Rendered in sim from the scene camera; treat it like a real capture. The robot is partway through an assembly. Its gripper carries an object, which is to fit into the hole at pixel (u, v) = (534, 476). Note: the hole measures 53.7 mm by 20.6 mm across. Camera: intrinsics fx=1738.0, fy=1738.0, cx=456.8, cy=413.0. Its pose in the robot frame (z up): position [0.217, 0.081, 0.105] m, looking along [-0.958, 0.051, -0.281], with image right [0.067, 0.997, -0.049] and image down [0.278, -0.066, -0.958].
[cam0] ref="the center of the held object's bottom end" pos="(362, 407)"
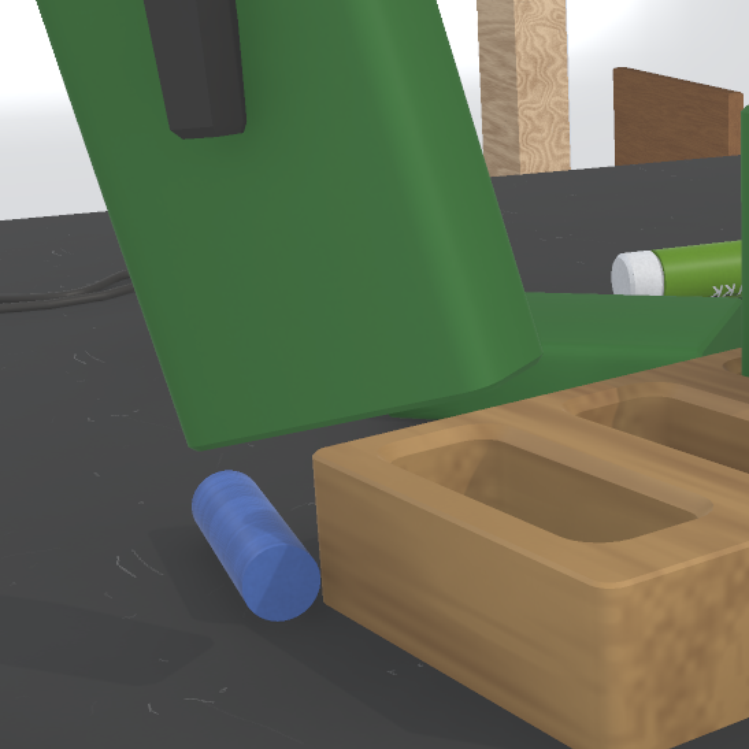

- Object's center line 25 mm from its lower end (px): (304, 228)
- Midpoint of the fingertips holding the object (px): (271, 127)
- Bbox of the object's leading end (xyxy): [198, 361, 535, 450]
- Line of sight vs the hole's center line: 71°
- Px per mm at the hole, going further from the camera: 2.2
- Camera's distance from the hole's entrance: 25.3 cm

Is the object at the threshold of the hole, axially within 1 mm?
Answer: No
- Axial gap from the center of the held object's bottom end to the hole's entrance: 16.5 mm
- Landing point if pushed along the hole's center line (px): (369, 523)
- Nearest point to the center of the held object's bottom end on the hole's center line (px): (530, 367)

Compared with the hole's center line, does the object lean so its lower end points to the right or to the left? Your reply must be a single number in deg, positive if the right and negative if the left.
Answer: 14

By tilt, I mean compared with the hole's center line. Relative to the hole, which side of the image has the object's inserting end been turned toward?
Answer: Right

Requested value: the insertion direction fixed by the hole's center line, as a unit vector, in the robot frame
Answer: [0.00, 0.00, -1.00]

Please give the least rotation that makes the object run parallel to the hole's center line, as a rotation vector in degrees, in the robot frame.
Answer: [-14, 7, 0]

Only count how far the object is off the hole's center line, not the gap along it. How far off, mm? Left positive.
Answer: 23.5 mm

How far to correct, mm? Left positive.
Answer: -23.5 mm

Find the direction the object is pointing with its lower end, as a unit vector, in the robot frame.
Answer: [0.12, 0.24, -0.96]

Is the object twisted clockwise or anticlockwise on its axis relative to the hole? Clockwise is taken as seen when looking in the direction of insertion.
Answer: Anticlockwise

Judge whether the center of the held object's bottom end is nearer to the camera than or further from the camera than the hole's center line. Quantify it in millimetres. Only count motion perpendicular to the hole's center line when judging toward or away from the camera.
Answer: 16.2 mm nearer

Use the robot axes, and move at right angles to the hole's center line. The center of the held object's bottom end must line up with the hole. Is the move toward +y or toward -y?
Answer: +y

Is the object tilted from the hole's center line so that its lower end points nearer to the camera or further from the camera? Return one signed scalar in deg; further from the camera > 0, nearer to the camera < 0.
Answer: -6

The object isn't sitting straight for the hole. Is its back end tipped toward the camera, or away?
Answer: Away
